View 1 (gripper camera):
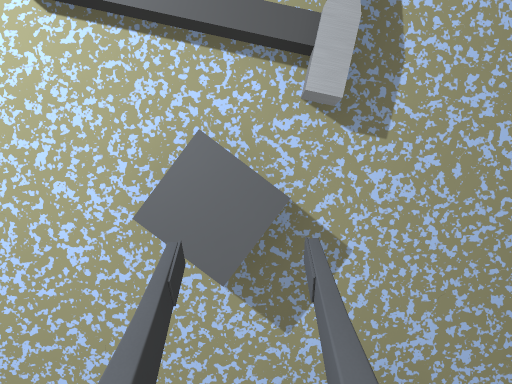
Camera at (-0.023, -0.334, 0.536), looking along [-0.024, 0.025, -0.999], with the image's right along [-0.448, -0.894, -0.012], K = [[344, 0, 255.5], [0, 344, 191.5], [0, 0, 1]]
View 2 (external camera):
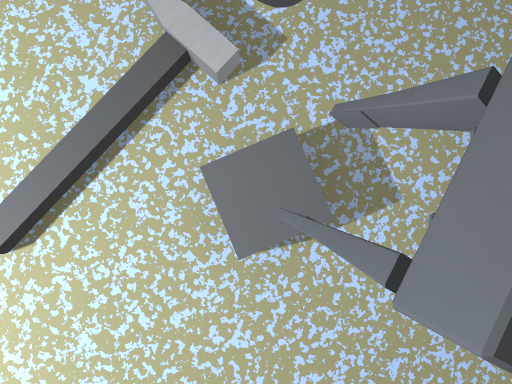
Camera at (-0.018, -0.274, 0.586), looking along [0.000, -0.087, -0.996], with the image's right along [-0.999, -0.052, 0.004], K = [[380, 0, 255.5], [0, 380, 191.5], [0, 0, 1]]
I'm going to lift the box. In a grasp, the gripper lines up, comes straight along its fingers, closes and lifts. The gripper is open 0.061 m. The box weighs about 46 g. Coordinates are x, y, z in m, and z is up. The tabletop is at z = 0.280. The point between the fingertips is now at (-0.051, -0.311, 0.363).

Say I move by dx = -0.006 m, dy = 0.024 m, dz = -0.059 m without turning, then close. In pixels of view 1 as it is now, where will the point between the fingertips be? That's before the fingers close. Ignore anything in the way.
(219, 257)

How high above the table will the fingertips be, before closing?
0.025 m

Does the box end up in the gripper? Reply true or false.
false

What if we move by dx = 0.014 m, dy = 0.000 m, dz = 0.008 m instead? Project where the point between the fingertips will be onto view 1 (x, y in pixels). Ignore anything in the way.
(229, 227)

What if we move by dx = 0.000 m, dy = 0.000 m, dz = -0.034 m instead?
(246, 239)

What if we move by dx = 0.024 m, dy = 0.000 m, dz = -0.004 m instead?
(222, 207)

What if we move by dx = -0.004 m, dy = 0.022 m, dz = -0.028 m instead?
(215, 264)

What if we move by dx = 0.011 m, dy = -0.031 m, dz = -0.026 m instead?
(285, 201)

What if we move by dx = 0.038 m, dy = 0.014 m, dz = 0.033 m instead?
(167, 198)
